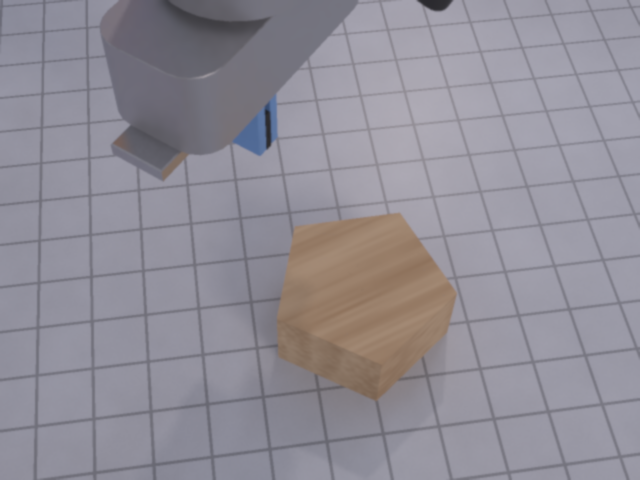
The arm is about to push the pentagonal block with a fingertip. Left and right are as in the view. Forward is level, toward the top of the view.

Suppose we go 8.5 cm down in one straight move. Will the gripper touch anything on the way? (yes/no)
yes
